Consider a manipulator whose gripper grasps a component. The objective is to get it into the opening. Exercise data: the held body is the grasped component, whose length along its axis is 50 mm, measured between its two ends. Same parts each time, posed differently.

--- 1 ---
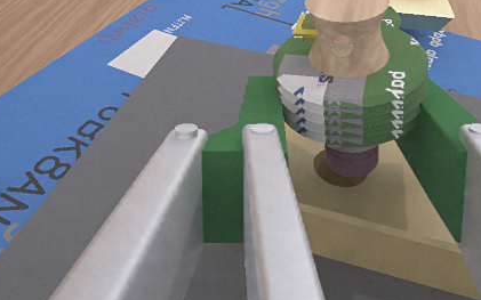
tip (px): (351, 158)
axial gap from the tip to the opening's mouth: 3 mm

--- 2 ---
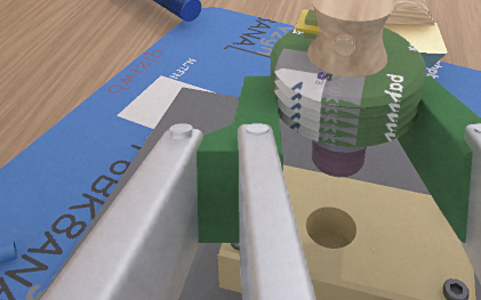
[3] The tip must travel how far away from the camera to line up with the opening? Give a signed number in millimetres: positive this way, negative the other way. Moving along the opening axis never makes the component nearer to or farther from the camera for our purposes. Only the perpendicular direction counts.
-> 0
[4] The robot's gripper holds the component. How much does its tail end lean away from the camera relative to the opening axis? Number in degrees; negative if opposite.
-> 0.0
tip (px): (337, 158)
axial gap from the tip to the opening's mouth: 28 mm

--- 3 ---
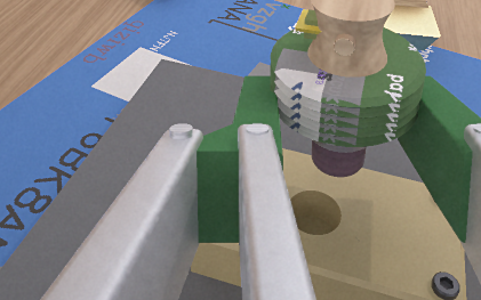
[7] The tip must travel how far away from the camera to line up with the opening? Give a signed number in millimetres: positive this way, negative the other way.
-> -8
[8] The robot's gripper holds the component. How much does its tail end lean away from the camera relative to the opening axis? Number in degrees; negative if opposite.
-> 1.0
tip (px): (337, 158)
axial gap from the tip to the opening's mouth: 14 mm

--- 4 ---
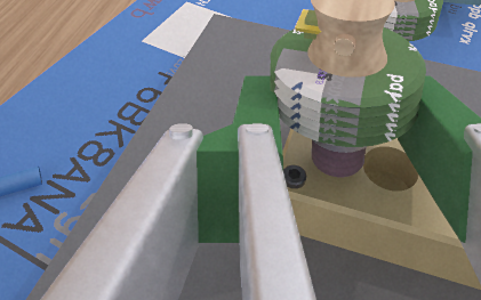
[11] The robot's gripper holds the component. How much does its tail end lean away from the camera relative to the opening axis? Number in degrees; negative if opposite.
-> 5.3
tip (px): (337, 158)
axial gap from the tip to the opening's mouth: 1 mm

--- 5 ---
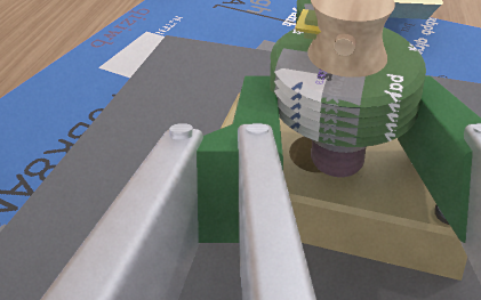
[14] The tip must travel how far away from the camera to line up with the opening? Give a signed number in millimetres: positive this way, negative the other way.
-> 1
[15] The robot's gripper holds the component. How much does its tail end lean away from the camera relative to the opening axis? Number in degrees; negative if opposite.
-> -0.5
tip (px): (337, 158)
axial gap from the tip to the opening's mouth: 0 mm

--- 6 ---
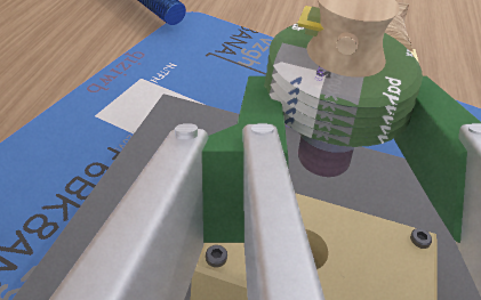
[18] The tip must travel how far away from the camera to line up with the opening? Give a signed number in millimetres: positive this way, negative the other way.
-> 0
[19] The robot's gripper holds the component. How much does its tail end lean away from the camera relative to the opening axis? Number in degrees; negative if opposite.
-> 0.7
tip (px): (323, 158)
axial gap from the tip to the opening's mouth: 38 mm

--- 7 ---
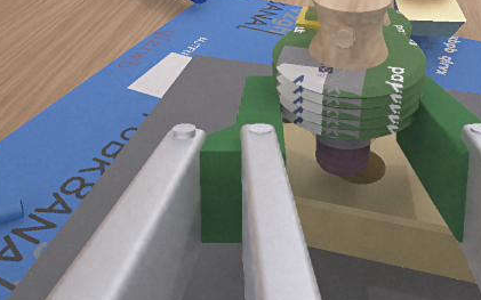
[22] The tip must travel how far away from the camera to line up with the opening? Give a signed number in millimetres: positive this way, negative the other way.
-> 4
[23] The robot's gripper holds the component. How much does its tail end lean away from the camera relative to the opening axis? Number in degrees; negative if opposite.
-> 0.1
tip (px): (342, 159)
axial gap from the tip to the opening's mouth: 5 mm

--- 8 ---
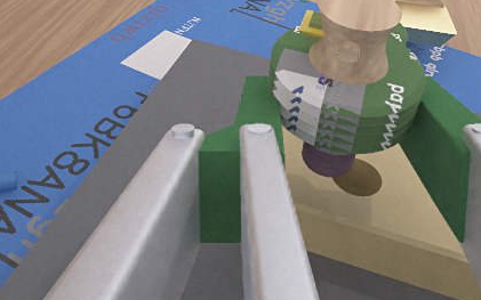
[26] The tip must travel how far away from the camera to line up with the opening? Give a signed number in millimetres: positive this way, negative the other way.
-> 8
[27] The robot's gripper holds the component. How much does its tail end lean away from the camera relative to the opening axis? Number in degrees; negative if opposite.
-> -3.5
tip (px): (327, 157)
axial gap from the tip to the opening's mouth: 11 mm
